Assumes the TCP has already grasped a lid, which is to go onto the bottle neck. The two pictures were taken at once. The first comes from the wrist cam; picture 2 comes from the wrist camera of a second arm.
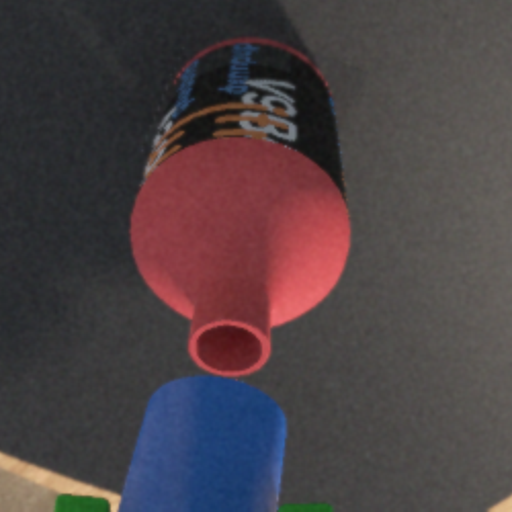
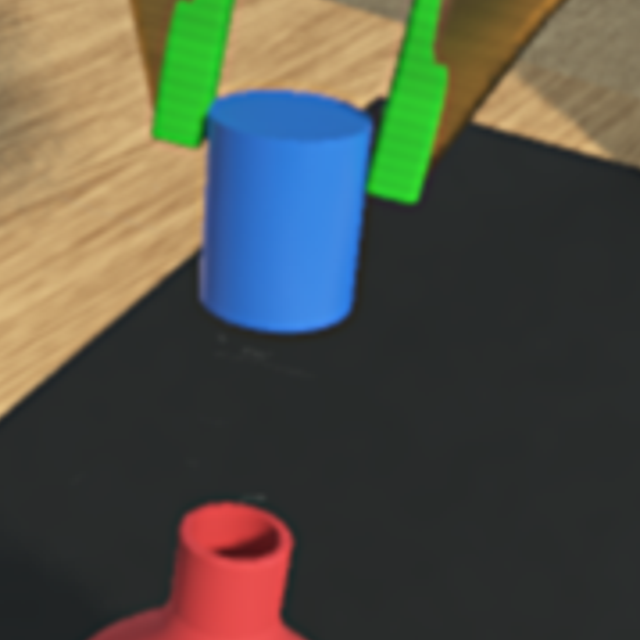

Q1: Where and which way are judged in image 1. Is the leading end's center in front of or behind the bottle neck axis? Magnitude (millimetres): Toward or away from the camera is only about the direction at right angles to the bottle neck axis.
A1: in front, 13 mm

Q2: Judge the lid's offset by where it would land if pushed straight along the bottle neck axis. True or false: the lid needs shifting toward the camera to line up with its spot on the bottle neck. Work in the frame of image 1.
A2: False

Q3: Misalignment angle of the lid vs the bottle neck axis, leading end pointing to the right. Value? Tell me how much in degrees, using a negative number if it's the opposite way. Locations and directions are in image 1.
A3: 3.6

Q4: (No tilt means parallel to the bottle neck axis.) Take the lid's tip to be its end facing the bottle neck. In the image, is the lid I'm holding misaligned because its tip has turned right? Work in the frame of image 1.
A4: Yes
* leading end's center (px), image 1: (216, 419)
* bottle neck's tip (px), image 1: (228, 349)
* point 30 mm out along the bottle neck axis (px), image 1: (215, 475)
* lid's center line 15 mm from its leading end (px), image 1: (199, 501)
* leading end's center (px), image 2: (275, 298)
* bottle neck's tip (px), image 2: (236, 533)
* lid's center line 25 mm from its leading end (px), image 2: (290, 117)
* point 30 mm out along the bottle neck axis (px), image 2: (267, 334)
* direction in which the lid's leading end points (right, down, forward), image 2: [-0.08, 0.86, 0.51]
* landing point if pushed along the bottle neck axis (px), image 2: (246, 483)
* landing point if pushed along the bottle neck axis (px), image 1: (229, 295)

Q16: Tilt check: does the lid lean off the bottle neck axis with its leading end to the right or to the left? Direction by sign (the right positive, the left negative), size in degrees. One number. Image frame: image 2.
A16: 3.8

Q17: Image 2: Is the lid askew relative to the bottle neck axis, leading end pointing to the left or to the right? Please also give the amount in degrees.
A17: right, 3.8°

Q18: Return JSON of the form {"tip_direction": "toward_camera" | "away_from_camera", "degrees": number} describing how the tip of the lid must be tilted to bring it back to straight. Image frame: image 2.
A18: {"tip_direction": "toward_camera", "degrees": 2.5}

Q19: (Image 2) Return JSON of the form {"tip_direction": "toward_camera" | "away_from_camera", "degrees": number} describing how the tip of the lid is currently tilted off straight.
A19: {"tip_direction": "away_from_camera", "degrees": 2.5}
